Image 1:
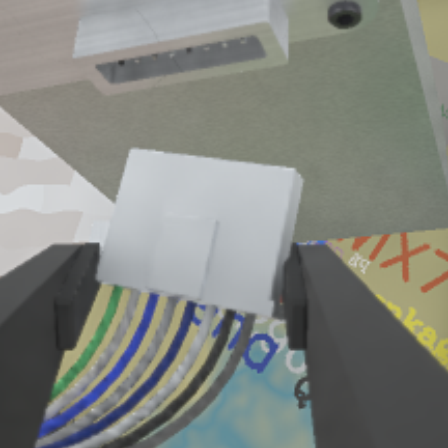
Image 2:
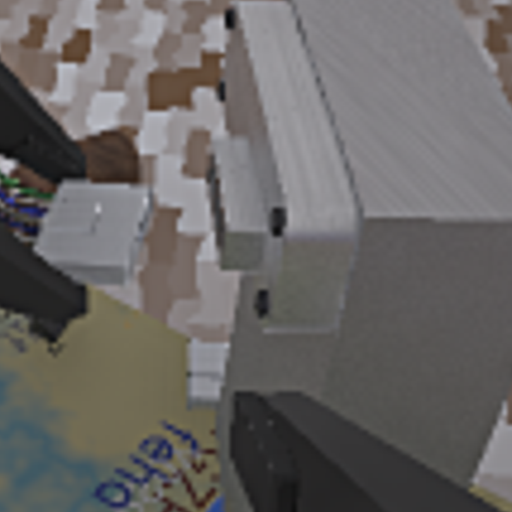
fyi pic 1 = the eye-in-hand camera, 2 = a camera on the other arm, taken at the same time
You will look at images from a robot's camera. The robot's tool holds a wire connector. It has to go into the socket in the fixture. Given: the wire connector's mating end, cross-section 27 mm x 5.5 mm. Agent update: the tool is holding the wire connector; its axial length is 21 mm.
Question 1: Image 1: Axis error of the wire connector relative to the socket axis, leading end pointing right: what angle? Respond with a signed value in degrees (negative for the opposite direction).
9.5
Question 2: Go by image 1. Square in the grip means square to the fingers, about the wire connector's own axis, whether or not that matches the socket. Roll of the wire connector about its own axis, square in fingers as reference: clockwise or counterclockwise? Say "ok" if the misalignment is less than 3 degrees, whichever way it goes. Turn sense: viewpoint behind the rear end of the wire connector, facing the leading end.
counterclockwise
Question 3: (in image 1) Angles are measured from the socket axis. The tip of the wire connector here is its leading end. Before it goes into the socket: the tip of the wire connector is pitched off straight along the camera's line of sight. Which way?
Toward the lens
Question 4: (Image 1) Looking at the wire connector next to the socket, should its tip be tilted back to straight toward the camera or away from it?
Its tip should be tilted back away from the camera.
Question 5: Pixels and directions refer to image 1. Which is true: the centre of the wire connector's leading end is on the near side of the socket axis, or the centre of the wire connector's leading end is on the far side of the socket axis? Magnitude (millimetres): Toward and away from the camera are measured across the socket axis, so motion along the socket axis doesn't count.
far side, 4 mm
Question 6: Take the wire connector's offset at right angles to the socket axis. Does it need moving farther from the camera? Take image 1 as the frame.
No.
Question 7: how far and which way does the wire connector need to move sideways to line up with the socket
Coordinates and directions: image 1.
7 mm left
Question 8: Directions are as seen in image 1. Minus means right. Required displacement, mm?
7 mm
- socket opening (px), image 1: (179, 61)
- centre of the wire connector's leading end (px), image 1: (215, 162)
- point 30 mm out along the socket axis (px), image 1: (163, 241)
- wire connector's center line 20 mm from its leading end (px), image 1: (183, 295)
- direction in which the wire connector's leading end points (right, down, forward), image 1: [0.21, -0.92, 0.32]
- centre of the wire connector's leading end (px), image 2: (141, 234)
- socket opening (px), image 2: (215, 201)
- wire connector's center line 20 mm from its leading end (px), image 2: (50, 228)
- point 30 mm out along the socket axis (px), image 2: (74, 196)
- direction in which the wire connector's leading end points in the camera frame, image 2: [0.94, 0.06, -0.32]
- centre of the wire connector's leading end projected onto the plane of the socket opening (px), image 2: (214, 237)
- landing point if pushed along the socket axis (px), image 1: (219, 77)
